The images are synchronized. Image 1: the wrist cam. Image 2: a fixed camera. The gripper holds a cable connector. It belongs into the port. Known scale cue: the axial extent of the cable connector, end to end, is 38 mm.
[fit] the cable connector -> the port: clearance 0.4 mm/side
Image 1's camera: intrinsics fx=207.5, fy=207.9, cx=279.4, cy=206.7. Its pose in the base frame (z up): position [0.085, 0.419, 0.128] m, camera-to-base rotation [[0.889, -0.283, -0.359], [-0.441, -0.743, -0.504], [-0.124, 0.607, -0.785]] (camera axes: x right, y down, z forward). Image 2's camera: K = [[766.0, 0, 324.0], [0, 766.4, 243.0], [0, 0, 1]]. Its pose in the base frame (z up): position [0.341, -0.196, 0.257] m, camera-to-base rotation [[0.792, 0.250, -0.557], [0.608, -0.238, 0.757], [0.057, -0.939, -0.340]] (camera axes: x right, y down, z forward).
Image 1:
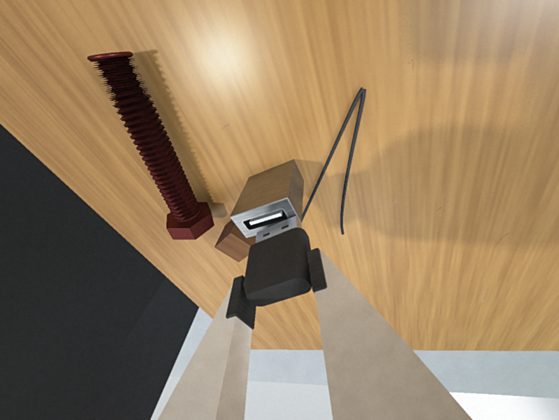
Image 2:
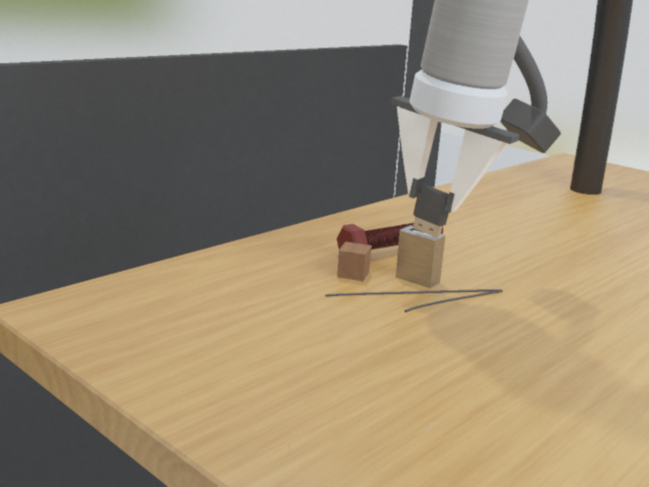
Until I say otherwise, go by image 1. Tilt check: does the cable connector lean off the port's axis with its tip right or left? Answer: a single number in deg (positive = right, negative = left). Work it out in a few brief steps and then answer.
Tip at (278, 228)
30 mm back along its center line: (278, 275)
If it were straight, that would be at (269, 277)
The difference has a component of 7.9 px right
At about 2.4 px/mm, that's 7.9 / 2.4 = 3.3 mm
Its rear end leans asin(3.3 / 30) = 6° that way, so its tip points left
Final answer: -6

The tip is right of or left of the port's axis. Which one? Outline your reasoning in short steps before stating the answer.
Tip at (278, 228), port at (264, 220)
Gap along the axis ≈ 3.1 mm
Pushed straight in, it lands at (279, 224)
Its miss has a component of 15.2 px right
Scale that way ≈ 1.84 px/mm
Offset = 15.2 / 1.84 = 8.3 mm
Final answer: right

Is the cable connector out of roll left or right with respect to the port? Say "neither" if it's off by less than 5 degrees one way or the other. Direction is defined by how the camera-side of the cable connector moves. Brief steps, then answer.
Across its tip, its midline runs from (259, 236) to (299, 219)
Matched to the port, that would run from (258, 235) to (299, 220)
So it's rolled about 2° left
Final answer: neither

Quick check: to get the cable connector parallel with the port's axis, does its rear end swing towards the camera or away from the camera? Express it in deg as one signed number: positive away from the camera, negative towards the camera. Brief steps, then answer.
Tip at (278, 228)
30 mm back along its center line: (278, 275)
If it were straight, that would be at (269, 277)
The difference has a component of 3.4 px towards the camera
At about 1.4 px/mm, that's 3.4 / 1.4 = 2.4 mm
Its rear end leans asin(2.4 / 30) = 5° that way, so its tip points away from the camera
Final answer: 5
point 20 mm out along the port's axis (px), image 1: (257, 248)
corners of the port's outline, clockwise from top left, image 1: (242, 221), (282, 208), (288, 218), (248, 230)
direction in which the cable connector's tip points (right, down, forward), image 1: [0.00, -0.56, 0.83]
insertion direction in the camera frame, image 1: [0.12, -0.61, 0.79]
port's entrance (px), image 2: (422, 232)
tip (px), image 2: (426, 232)
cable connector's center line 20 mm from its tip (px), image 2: (431, 210)
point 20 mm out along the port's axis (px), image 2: (425, 210)
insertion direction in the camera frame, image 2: [-0.06, 0.94, 0.34]
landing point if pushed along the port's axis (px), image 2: (425, 235)

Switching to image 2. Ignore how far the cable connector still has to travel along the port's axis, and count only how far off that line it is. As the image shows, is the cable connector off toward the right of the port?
Yes
